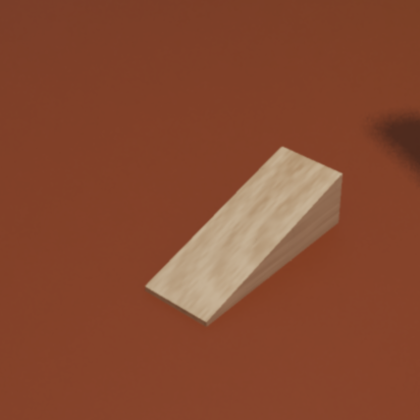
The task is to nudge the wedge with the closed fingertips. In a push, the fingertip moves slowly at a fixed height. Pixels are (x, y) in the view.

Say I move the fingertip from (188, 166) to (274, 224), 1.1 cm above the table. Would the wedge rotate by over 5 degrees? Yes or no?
Yes
